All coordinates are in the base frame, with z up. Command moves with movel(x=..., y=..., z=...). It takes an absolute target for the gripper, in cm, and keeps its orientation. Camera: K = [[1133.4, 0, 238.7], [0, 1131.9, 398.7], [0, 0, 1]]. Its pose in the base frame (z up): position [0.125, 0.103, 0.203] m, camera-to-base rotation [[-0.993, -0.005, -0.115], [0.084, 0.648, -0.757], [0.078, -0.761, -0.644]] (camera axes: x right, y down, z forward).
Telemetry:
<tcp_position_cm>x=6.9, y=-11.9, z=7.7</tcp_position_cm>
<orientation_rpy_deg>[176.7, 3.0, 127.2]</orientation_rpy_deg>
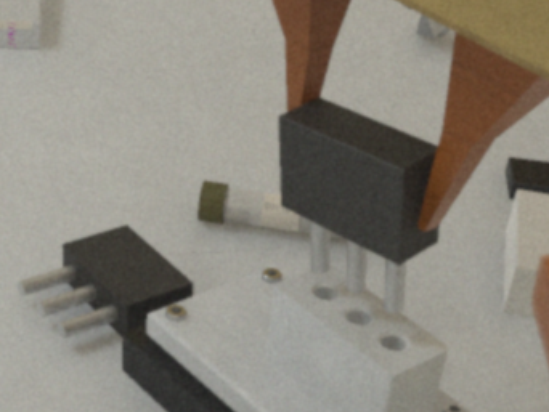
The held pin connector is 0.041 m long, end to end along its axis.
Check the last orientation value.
[176.7, 3.0, 127.2]
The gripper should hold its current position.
movel(x=6.9, y=-11.9, z=7.7)
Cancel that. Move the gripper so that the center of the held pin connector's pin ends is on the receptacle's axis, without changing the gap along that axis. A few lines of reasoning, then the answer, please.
Now at x=6.9, y=-11.9, z=7.7
Move by x=-0.1, y=0.2, z=0.0
x: 6.9 - 0.1 = 6.8
y: -11.9 + 0.2 = -11.7
z: 7.7 + 0.0 = 7.7
Answer: movel(x=6.8, y=-11.7, z=7.7)
